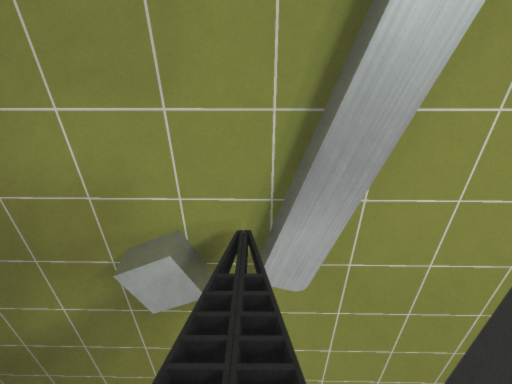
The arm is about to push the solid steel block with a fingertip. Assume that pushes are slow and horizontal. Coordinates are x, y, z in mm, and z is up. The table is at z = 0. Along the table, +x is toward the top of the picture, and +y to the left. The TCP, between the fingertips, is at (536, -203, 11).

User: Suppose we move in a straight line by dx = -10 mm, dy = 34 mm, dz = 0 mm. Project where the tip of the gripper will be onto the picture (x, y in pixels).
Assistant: (170, 252)

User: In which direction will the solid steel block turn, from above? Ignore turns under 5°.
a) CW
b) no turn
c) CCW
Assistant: c
